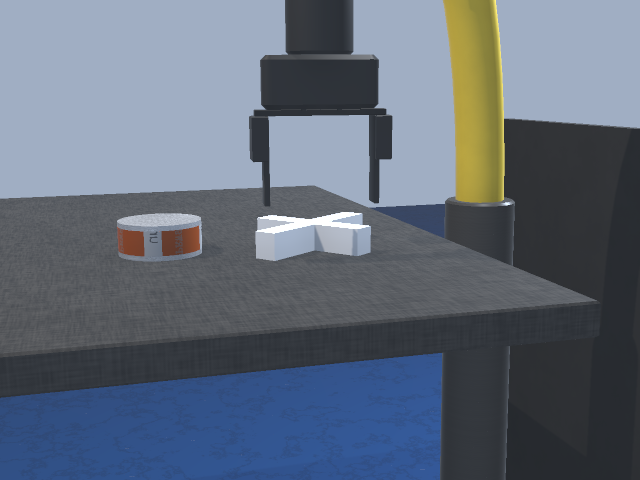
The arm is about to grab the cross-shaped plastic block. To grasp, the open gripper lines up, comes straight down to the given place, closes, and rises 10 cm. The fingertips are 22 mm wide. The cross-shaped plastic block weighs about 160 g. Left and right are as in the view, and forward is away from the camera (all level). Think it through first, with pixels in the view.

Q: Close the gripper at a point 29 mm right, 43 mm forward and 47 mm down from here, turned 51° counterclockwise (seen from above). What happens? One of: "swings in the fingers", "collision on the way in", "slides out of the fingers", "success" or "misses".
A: Open fingertips: [325, 250] and [371, 234]
Their height above the table: 10 mm
Way in: clear.
The fingers overlap it by 17 mm from their tips.
Width at the pads: 26 mm
Once gripped, the pads press on it head-on.
Weight: about 160 g
Center of mass: [312, 234], 48 mm horizontally from the middle of where it's gripped
The pads can hold that.
Answer: success
